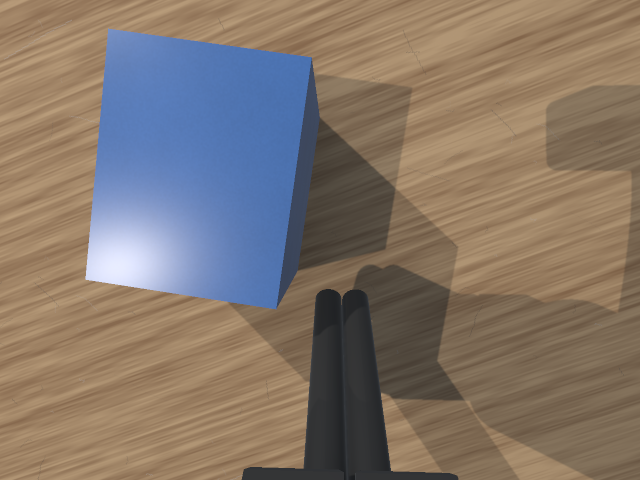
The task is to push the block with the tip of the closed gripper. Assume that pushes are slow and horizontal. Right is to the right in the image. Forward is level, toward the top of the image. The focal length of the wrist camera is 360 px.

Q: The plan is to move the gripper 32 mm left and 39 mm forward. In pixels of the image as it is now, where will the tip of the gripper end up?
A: (255, 208)

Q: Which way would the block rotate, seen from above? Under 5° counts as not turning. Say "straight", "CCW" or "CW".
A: CW
